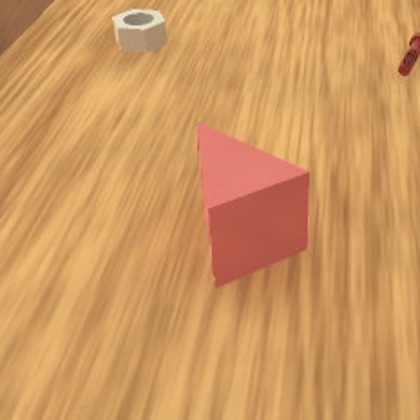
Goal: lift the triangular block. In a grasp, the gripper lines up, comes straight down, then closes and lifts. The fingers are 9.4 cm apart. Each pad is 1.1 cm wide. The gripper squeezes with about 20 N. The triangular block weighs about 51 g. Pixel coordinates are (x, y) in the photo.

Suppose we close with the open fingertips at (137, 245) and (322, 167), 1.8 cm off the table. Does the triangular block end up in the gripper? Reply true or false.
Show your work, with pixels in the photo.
Way in: clear.
The fingers overlap it by 2.4 cm from their tips.
Width at the pads: 3.0 cm
Once gripped, the pads press on it about 20° from head-on.
Weight: about 51 g
Center of mass: (238, 204), 0.4 cm horizontally from the middle of where it's gripped
The pads can hold that.
Answer: true
